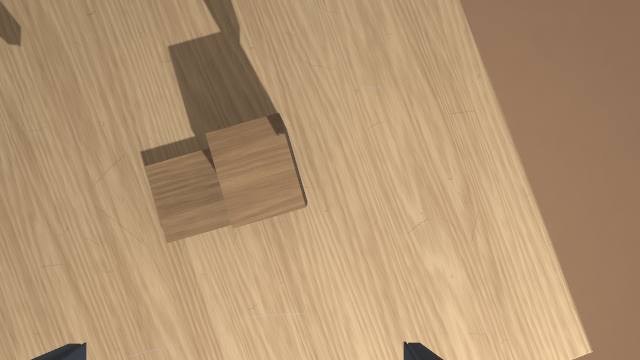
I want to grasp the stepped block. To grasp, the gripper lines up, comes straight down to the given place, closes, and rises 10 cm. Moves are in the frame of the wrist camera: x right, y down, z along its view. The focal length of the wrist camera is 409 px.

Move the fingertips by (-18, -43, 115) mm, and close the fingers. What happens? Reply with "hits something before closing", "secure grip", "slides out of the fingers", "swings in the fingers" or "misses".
secure grip

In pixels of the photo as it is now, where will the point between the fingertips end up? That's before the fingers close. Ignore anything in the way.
(251, 198)

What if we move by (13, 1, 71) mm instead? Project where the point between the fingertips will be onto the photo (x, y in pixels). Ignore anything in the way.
(298, 296)
